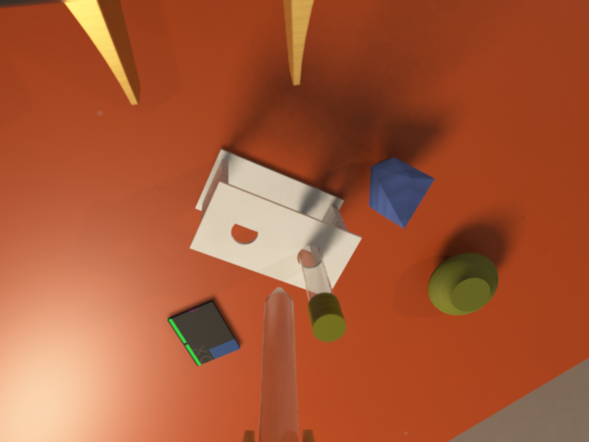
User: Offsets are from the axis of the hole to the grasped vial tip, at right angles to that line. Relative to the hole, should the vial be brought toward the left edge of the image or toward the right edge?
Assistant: It should be brought toward the left edge.
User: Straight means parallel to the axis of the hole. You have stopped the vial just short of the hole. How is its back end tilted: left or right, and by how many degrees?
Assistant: Left, 5°
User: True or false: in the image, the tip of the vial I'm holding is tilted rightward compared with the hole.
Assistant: True
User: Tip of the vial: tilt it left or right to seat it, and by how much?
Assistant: Left by 5°
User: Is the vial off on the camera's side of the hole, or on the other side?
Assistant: the other side
